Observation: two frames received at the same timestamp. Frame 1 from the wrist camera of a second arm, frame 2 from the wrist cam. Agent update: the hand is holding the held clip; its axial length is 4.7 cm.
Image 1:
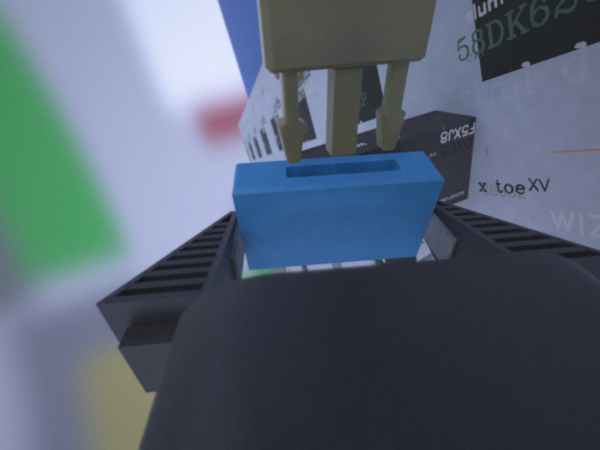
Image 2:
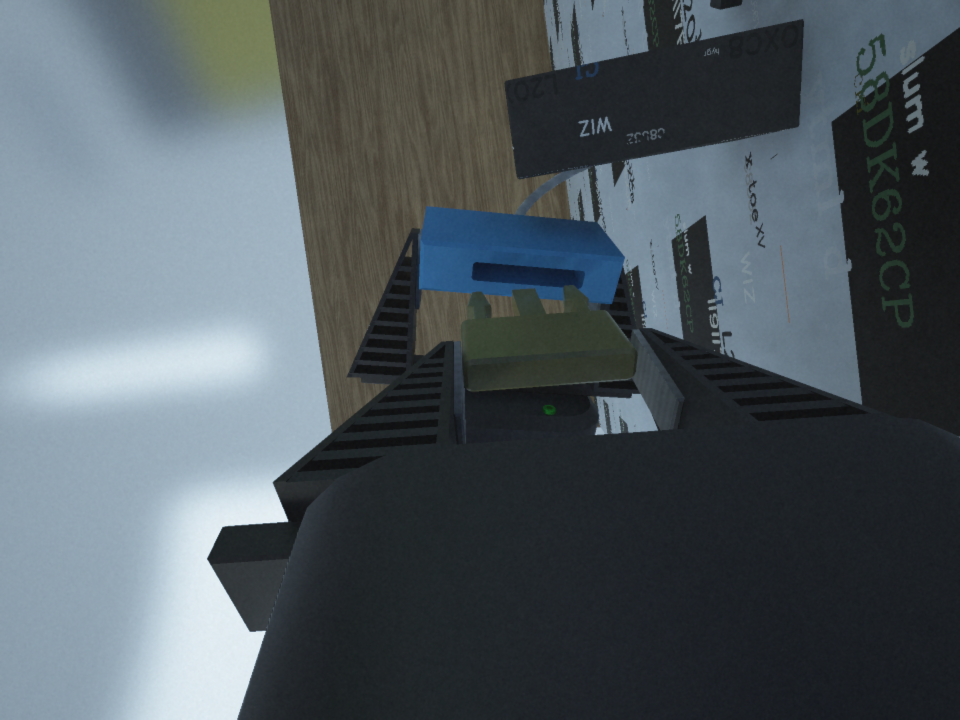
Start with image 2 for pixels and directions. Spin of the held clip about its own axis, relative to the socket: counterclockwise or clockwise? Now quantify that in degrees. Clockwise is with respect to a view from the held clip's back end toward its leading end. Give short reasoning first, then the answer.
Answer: Across its leading end, its midline runs from [471, 300] to [574, 293]
Matched to the socket, that would run from [471, 293] to [573, 300]
So it's rolled about 9° counterclockwise
=> 9 degrees counterclockwise
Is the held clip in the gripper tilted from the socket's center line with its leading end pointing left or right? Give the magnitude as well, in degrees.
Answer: 2 degrees left
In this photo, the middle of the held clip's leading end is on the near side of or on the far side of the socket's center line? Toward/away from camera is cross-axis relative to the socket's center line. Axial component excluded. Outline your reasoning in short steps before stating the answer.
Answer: Image 2: leading end at [523, 296], socket at [528, 275]
Image 1: leading end at [340, 152], socket at [343, 168]
Let g be the gap along the axis, d the offset away from image 2's camera, and s the offset to the right in image 2
s ≈ -3.5 mm
In image 2 it looks 5.7 mm out along the axis: 0.42 g + 0.91 d + 0.02 s = 5.7
In image 1 it looks 4.5 mm out along the axis: 0.84 g - 0.43 d + 0.33 s = 4.5
Solving: g = 8.1 mm, d = 2.6 mm
=> far side
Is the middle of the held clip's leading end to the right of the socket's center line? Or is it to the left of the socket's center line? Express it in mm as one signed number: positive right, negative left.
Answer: -3.5
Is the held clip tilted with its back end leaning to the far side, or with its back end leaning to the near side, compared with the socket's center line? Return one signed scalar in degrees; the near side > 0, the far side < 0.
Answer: +5
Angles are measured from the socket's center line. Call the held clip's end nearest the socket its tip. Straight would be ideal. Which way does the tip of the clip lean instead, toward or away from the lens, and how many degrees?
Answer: Away from the lens, 5°
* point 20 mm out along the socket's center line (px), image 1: [348, 106]
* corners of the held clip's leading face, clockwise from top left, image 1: [284, 155], [386, 142], [395, 149], [288, 164]
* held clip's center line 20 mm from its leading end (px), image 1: [344, 78]
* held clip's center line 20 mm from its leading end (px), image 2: [532, 323]
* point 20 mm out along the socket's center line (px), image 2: [537, 303]
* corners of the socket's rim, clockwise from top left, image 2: [473, 261], [585, 271], [581, 289], [471, 280]
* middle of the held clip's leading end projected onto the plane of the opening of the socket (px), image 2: [520, 286]
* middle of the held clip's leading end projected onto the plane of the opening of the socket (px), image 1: [338, 175]
